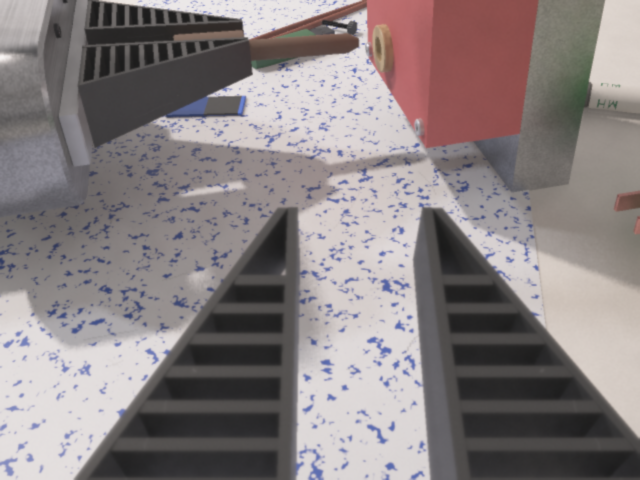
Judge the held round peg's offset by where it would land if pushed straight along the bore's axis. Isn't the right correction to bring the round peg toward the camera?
Yes
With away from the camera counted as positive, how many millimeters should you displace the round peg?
-7 mm
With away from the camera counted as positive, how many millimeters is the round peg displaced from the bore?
7 mm
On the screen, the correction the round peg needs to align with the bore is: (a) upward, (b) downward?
(b) downward
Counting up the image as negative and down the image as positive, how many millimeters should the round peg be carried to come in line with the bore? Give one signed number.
+4 mm
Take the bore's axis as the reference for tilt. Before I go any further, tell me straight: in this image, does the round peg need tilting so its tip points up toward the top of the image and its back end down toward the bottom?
Yes
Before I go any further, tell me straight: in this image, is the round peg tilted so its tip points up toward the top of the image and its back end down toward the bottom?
No
